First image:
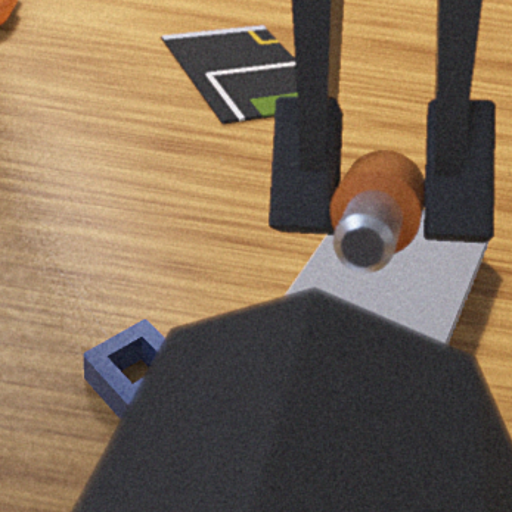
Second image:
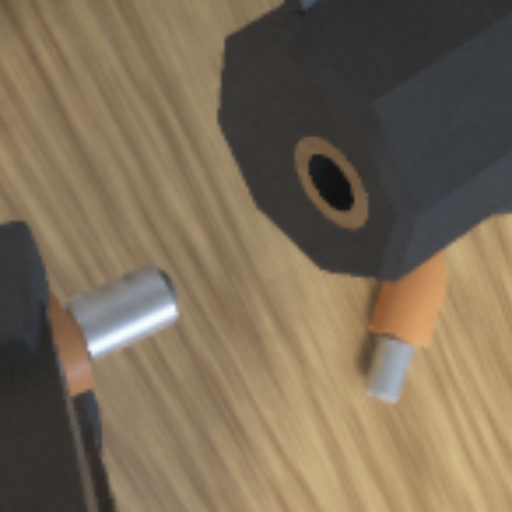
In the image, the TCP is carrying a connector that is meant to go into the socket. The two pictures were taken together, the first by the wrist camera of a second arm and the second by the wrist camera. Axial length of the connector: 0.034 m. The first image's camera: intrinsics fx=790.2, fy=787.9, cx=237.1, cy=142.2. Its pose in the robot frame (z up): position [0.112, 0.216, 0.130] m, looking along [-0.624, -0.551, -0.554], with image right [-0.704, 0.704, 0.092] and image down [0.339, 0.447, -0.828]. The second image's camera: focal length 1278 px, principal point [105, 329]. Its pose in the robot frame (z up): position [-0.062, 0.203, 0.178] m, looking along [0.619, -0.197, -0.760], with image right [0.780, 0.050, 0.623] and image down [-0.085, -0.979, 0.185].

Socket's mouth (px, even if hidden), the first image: [318, 400]
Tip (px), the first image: [362, 247]
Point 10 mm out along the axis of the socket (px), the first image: [331, 340]
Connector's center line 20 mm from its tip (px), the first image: [379, 202]
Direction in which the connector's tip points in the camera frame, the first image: [-0.28, 0.22, -0.93]
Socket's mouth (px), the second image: [331, 183]
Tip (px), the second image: [169, 289]
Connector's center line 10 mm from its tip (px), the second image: [97, 323]
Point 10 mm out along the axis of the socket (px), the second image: [272, 221]
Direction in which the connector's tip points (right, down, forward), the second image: [0.88, -0.42, 0.21]
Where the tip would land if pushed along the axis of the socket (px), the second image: [339, 177]
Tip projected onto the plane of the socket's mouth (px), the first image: [336, 385]
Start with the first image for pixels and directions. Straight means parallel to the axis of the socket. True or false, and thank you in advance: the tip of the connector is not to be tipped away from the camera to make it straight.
False
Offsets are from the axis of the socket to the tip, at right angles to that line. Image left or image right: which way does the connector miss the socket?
Image right
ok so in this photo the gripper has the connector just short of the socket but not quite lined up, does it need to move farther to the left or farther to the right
farther to the left
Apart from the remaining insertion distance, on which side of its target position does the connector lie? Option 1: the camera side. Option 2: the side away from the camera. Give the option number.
1
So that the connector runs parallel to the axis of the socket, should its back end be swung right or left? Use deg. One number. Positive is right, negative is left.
-4
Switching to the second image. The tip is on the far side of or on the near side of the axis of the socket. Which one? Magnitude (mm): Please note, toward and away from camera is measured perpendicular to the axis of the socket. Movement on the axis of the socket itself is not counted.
2.7 mm to the near side
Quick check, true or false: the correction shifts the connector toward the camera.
False
